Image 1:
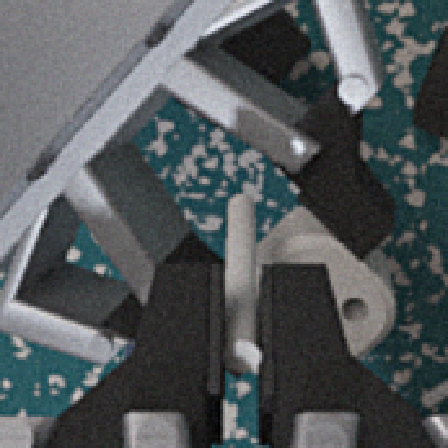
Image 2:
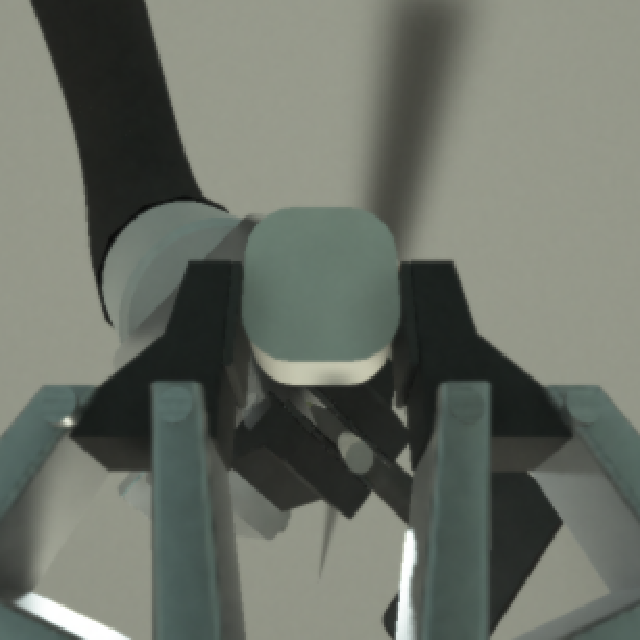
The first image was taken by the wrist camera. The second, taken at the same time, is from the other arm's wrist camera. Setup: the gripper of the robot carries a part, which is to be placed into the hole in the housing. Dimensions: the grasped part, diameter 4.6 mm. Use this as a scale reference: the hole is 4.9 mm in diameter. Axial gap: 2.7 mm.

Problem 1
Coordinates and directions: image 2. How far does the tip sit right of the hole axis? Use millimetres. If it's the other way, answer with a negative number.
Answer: +1.0

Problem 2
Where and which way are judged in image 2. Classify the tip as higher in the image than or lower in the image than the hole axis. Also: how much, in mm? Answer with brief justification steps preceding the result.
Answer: Tip at (359, 457), hole at (350, 289)
Gap along the axis ≈ 2.7 mm
Pushed straight in, it lands at (360, 455)
Its miss has a component of 165.7 px down in the image
Scale that way ≈ 5.95 px/mm
Offset = 165.7 / 5.95 = 27.8 mm
Answer: 27.8 mm lower

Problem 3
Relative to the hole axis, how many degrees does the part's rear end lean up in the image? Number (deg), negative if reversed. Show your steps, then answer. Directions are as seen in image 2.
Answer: Tip at (359, 457)
30 mm back along its center line: (350, 446)
If it were straight, that would be at (352, 474)
The difference has a component of 27.9 px up in the image
At about 5.37 px/mm, that's 27.9 / 5.37 = 5.2 mm
Its rear end leans asin(5.2 / 30) = 10° that way, so its tip points down in the image
Answer: +10

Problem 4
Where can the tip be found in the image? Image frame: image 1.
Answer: (241, 206)

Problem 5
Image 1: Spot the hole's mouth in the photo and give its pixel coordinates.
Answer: (354, 309)

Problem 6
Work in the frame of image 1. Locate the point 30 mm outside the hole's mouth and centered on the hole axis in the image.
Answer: (358, 406)

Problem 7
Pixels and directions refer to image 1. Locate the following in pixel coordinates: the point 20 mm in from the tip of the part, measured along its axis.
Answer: (241, 266)

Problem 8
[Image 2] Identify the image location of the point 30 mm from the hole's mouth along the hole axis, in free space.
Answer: (344, 334)

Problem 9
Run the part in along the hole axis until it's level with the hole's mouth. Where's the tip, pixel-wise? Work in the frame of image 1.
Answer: (243, 201)

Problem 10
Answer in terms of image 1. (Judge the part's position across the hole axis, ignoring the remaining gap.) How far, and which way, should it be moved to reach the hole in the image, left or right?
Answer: 22.0 mm right

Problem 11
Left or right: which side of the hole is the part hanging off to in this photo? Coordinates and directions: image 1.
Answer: left
